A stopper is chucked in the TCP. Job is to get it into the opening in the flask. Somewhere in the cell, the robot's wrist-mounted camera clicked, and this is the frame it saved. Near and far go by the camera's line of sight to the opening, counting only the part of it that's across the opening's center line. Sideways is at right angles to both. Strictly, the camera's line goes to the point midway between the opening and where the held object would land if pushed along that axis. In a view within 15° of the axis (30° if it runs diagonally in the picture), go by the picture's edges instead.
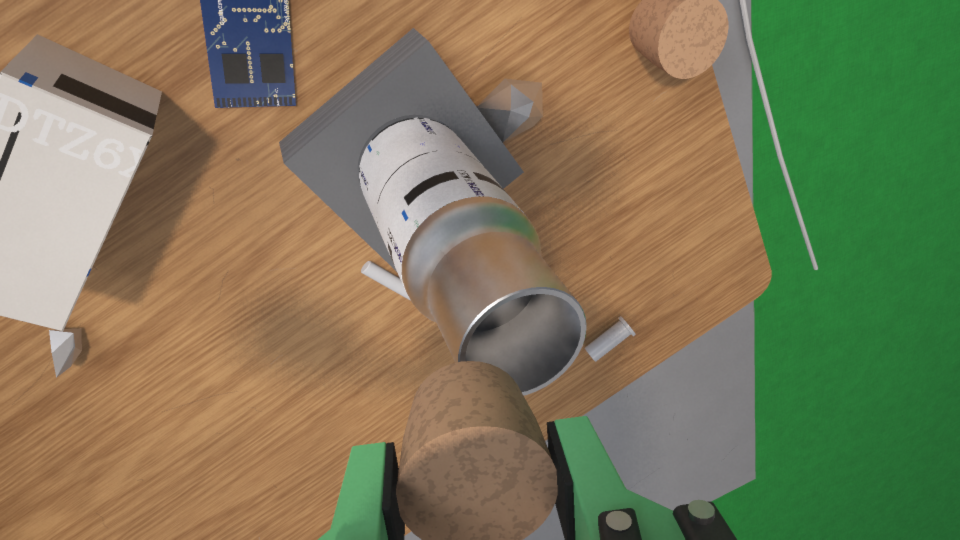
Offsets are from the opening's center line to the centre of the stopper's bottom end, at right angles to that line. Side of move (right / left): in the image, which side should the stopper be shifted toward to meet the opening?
Right
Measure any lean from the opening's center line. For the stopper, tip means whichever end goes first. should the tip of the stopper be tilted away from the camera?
no
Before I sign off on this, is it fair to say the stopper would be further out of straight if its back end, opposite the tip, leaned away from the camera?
No
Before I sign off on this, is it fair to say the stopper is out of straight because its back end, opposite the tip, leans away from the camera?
No
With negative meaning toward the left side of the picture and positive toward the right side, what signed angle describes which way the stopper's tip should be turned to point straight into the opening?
-9°
